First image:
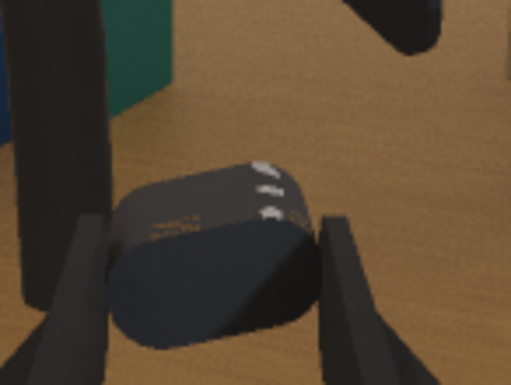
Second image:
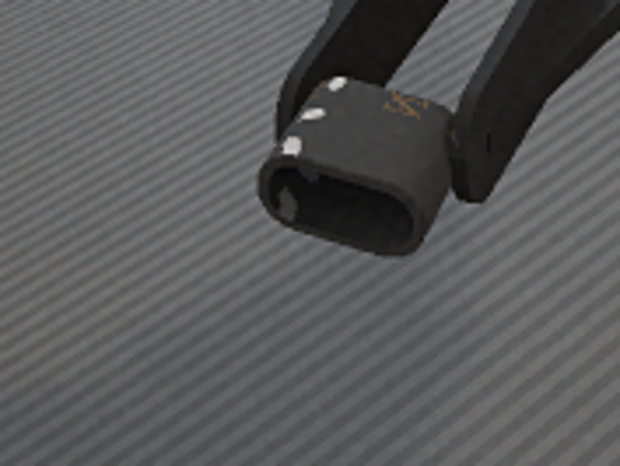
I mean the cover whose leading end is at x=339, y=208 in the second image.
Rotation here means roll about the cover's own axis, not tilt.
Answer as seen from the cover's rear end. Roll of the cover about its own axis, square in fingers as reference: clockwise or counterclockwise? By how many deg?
11.8 degrees counterclockwise
